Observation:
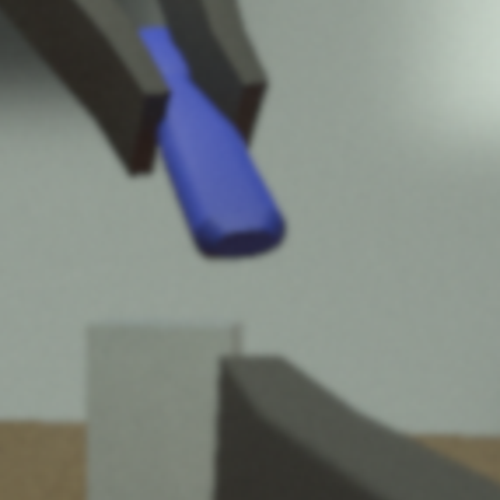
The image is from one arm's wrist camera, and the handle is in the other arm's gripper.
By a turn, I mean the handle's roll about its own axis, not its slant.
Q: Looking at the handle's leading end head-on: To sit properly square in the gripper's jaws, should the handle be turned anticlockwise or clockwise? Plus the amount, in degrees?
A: 7° clockwise
